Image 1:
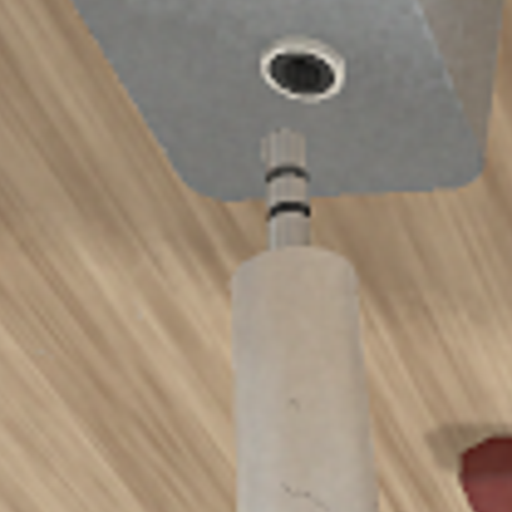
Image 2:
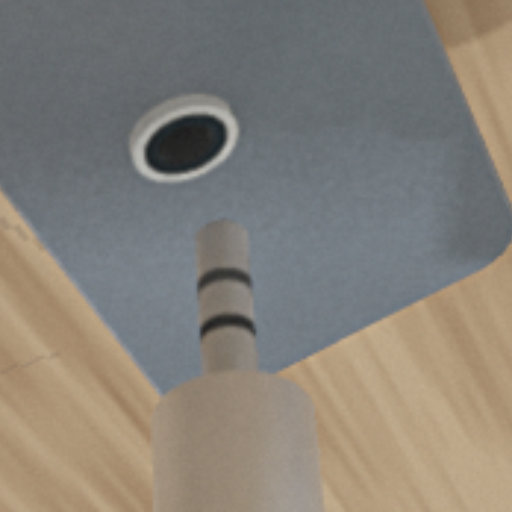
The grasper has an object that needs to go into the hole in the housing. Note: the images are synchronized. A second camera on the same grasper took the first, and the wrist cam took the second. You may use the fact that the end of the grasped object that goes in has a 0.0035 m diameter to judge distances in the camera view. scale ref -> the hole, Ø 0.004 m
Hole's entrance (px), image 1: [301, 73]
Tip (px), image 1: [283, 136]
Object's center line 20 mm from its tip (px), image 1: [298, 353]
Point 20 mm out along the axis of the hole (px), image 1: [255, 269]
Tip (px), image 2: [220, 231]
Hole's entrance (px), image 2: [186, 144]
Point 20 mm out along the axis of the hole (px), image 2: [279, 384]
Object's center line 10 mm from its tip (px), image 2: [229, 361]
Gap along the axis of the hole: 7 mm
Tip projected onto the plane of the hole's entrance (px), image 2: [188, 148]
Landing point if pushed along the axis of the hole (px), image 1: [299, 69]
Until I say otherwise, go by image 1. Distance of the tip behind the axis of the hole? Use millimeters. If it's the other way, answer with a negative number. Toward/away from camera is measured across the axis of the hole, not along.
-1
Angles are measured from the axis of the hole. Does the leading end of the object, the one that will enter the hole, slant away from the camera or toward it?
away
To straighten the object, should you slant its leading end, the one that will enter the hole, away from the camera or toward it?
toward
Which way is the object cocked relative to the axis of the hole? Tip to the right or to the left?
Left
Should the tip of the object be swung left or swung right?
It should be swung right.
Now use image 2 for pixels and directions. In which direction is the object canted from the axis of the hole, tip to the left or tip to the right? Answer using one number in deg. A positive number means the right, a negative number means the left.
14
